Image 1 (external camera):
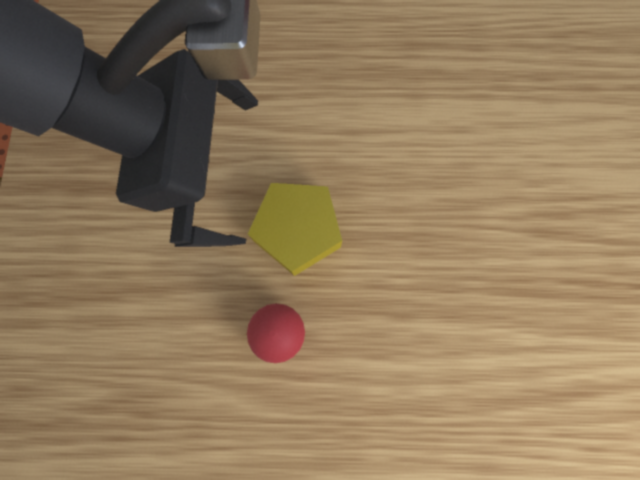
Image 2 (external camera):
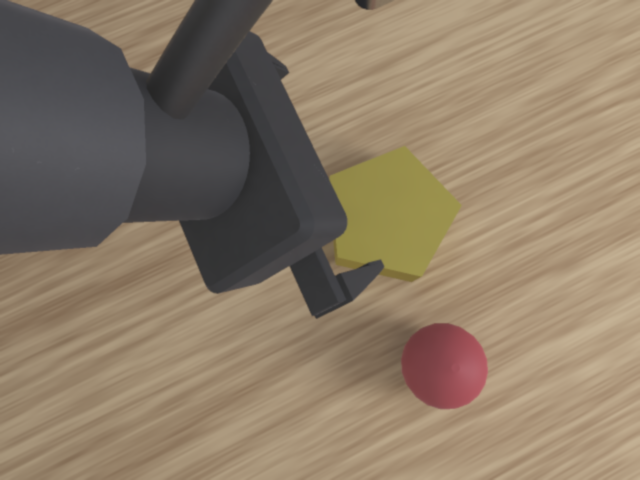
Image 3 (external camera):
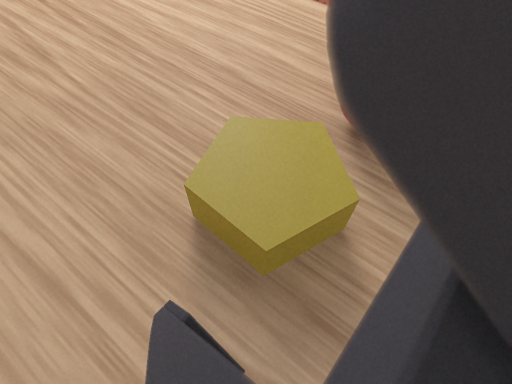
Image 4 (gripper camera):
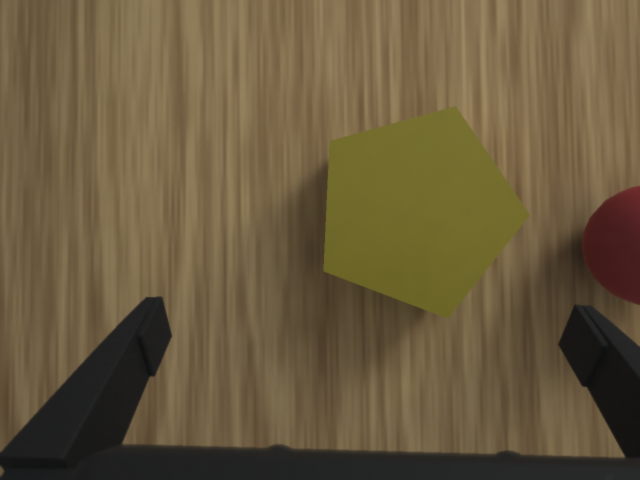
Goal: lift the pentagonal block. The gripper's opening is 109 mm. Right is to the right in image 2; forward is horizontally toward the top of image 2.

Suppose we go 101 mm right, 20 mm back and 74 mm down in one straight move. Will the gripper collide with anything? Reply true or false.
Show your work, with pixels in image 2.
Path of the gripper's tip: (322, 169) to (474, 238)
Height above the table: 86 mm to 12 mm
After 91 mm, a finger hits the pentagonal block at (388, 152).
Answer: true
